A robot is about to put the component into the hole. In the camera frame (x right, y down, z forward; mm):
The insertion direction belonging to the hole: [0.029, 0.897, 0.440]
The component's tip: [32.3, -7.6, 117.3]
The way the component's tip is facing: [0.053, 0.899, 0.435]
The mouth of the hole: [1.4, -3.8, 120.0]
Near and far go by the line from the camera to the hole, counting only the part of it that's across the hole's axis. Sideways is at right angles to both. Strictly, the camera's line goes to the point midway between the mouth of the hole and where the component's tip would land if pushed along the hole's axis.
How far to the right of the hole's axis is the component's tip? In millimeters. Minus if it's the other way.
+30.8

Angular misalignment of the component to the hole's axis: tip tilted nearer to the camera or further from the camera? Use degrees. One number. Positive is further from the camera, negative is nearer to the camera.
0

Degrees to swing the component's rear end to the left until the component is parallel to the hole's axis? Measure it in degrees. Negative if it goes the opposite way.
-1
